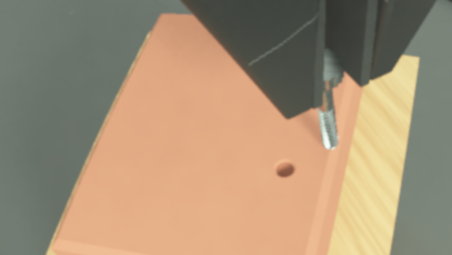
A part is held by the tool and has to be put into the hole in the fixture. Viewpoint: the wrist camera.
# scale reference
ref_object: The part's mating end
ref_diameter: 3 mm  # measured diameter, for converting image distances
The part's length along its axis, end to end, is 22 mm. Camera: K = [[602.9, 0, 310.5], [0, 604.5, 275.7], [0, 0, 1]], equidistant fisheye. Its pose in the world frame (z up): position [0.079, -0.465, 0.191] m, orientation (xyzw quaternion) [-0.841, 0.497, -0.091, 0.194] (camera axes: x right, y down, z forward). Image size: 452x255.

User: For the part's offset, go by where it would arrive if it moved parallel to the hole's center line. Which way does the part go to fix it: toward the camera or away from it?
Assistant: Toward the camera, 4 mm.

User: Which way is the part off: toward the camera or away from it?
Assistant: Away from the camera, 4 mm.

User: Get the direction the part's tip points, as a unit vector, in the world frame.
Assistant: [0.06, -0.03, -1.00]

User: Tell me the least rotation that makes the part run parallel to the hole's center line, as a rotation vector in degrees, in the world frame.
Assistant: [2, 4, 0]

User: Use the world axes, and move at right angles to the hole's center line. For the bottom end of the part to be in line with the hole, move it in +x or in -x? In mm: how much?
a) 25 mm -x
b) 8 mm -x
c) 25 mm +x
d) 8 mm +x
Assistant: b

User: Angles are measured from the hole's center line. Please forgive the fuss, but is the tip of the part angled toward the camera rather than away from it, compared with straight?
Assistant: No

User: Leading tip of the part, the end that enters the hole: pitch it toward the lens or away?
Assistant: Toward the lens

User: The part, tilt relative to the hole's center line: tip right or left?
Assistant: right
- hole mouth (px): [284, 168]
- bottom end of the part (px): [330, 143]
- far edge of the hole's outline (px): [284, 161]
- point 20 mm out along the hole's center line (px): [275, 95]
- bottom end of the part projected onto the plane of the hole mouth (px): [330, 146]
